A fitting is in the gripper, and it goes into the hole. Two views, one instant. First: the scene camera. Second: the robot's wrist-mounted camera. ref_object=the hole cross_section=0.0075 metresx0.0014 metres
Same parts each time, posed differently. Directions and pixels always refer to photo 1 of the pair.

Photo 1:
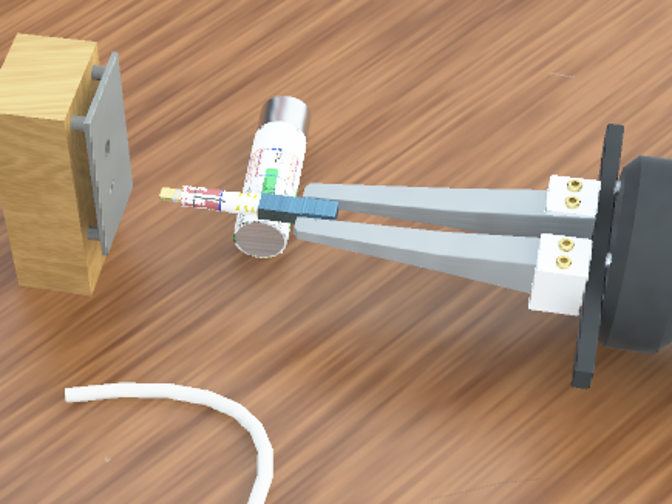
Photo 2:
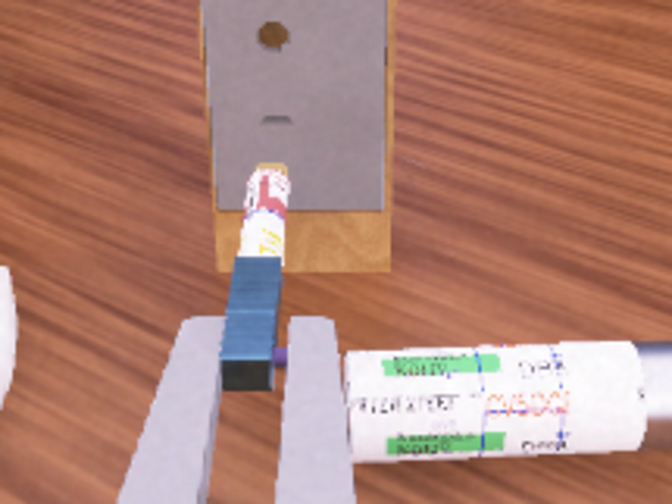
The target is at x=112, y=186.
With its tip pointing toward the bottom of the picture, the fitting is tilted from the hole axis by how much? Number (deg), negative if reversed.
0
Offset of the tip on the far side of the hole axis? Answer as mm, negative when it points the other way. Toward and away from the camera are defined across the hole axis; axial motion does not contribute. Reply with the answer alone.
0.0

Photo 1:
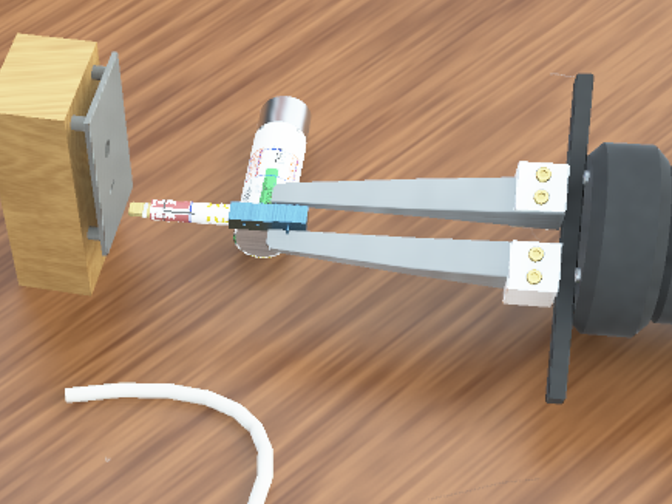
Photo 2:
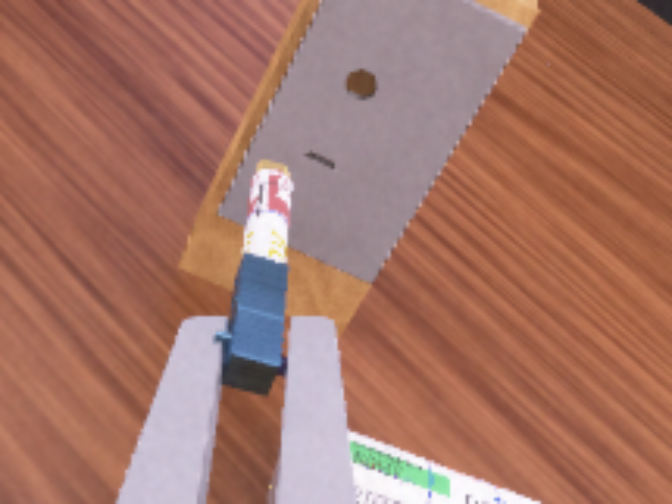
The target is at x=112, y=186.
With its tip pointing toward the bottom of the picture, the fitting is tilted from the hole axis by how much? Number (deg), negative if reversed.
+4
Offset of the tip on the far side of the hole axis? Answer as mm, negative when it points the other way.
-5.7

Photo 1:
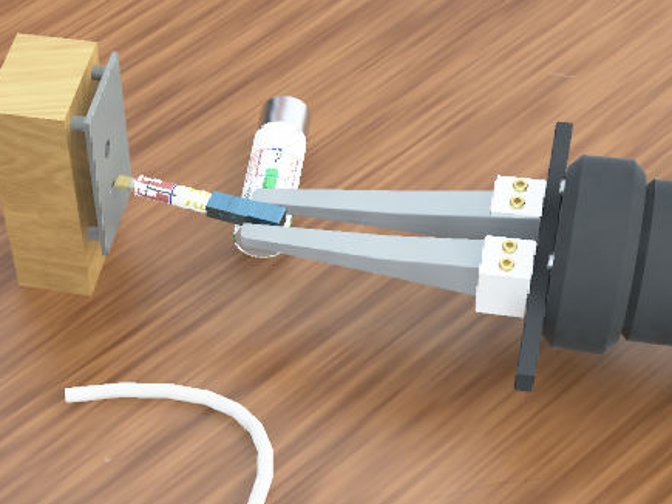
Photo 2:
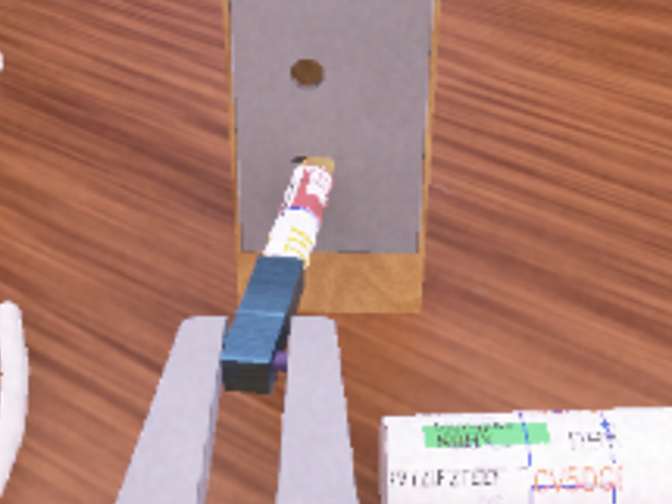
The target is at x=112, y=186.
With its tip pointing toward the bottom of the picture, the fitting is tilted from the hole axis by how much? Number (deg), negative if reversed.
-6
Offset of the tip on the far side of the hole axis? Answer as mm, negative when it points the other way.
+0.8
